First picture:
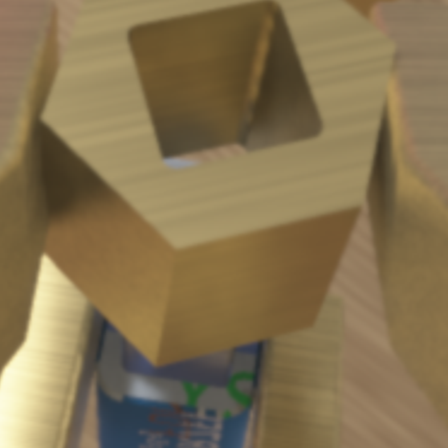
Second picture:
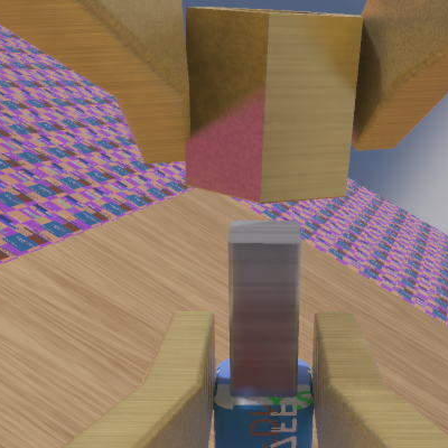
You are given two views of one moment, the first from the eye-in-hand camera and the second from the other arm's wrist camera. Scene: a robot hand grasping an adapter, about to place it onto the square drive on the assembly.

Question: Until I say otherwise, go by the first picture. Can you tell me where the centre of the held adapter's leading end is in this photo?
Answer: (196, 218)
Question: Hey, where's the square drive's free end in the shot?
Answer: (193, 219)
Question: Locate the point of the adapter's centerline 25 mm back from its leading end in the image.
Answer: (222, 89)
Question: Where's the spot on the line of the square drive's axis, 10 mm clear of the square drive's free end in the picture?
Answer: (196, 176)
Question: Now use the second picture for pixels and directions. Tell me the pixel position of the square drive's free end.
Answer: (264, 231)
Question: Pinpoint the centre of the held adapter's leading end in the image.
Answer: (269, 180)
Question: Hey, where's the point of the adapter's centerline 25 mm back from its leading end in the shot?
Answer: (277, 22)
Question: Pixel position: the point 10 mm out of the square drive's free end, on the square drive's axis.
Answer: (265, 177)
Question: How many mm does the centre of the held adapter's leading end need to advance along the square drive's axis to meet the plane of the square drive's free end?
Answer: 10.6 mm
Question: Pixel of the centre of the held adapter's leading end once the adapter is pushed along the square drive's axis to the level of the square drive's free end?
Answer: (268, 239)
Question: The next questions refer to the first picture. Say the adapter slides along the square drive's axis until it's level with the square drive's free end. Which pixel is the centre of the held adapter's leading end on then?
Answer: (192, 262)
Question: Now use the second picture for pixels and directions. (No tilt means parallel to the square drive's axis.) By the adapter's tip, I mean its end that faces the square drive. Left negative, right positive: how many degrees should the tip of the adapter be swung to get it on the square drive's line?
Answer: 2°
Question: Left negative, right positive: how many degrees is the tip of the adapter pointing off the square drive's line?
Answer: -2°
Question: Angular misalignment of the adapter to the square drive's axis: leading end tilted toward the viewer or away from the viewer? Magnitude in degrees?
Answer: 0°
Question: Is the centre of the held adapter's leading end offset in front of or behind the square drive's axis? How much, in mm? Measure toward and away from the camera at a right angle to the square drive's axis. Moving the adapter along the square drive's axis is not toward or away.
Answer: in front, 4.5 mm
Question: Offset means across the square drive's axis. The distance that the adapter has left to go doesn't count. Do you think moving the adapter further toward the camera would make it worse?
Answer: Yes
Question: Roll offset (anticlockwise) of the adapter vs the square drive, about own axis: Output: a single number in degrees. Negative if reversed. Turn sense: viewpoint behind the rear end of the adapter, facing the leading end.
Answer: 25
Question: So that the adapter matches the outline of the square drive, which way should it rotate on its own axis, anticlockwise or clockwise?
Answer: clockwise
